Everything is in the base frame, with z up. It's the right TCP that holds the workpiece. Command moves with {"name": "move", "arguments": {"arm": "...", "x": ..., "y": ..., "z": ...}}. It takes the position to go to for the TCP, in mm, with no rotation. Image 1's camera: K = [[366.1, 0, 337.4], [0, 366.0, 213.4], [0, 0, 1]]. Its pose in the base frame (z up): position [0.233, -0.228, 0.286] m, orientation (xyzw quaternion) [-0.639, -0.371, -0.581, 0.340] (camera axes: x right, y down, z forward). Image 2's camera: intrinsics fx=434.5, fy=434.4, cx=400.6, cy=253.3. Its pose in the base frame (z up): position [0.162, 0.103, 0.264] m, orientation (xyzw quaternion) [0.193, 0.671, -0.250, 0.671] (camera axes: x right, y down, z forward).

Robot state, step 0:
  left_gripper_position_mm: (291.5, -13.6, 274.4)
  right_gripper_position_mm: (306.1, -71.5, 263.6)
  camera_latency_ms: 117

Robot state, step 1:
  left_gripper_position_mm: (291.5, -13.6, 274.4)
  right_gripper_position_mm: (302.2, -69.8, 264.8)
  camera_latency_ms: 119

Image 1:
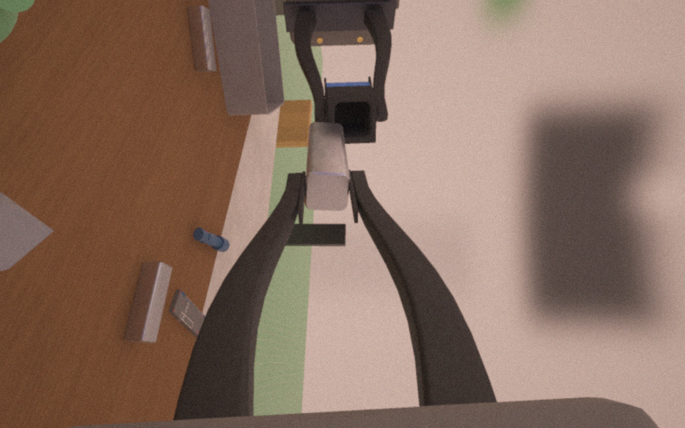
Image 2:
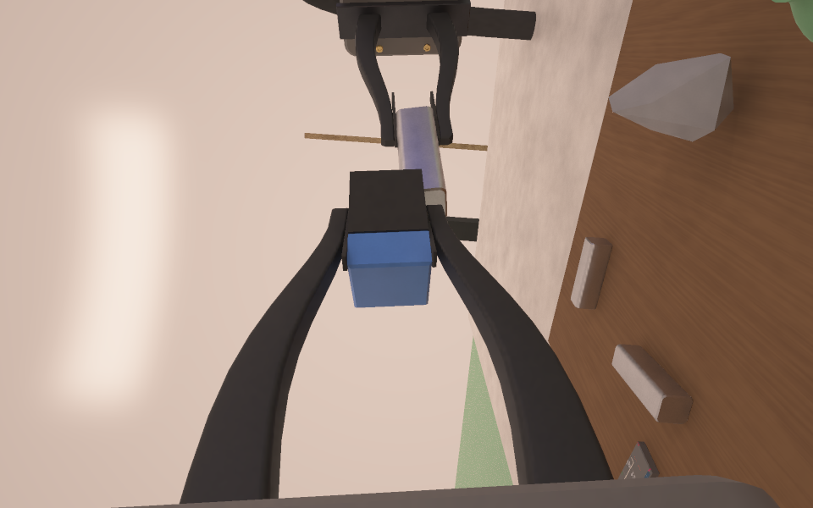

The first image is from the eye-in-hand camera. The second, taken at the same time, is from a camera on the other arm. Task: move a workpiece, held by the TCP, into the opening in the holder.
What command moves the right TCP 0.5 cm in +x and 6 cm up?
{"name": "move", "arguments": {"arm": "right", "x": 307.2, "y": -69.8, "z": 324.8}}

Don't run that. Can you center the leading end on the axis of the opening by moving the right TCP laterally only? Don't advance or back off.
{"name": "move", "arguments": {"arm": "right", "x": 293.3, "y": -67.8, "z": 280.8}}
